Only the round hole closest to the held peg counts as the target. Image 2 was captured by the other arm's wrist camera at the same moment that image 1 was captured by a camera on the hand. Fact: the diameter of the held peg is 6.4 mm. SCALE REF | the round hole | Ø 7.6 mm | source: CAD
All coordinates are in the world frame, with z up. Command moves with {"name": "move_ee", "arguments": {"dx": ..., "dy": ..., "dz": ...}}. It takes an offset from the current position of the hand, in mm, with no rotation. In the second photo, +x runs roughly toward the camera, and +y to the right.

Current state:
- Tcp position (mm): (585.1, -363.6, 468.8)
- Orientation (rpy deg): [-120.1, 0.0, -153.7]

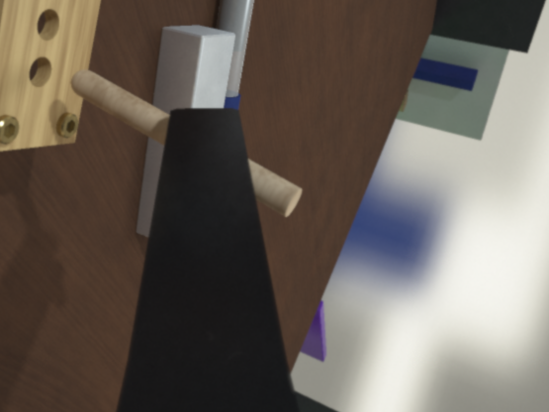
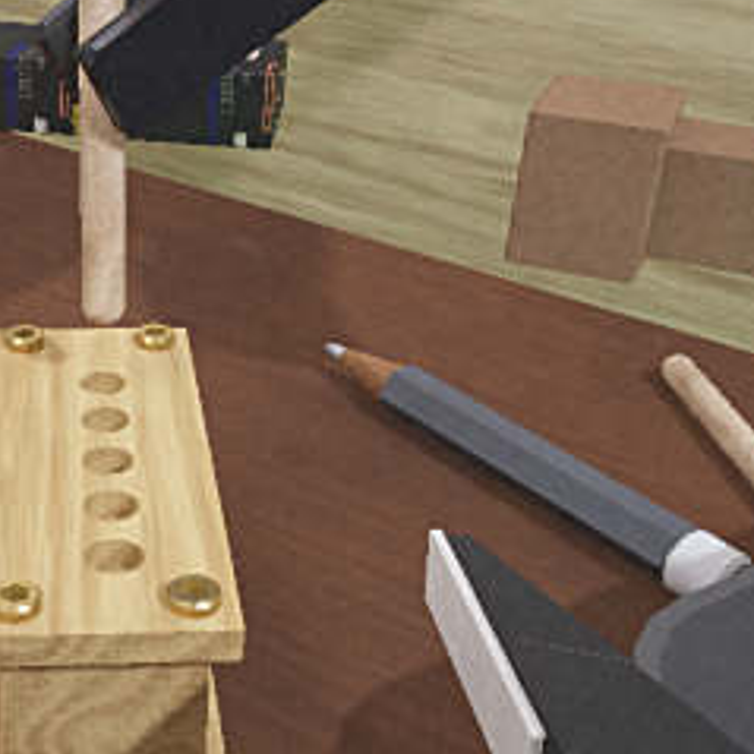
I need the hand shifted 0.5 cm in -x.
{"name": "move_ee", "arguments": {"dx": -5.0, "dy": 0.0, "dz": 0.0}}
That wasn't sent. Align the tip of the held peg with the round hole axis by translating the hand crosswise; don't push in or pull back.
{"name": "move_ee", "arguments": {"dx": -1.0, "dy": -0.1, "dz": 0.0}}
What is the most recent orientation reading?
[-120.1, 0.0, -153.7]
